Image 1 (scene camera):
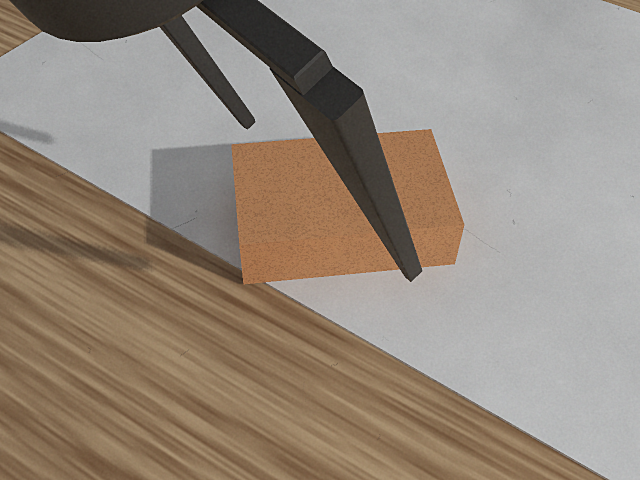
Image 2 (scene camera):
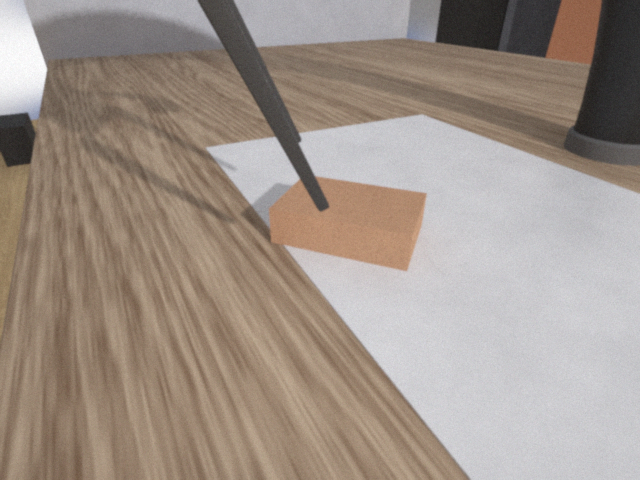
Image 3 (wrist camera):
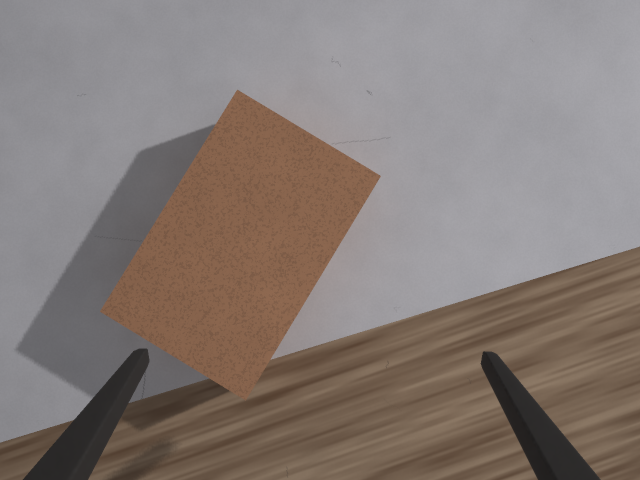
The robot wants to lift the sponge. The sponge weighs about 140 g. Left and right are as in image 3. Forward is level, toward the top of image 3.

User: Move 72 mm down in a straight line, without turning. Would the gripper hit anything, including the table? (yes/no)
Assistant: yes
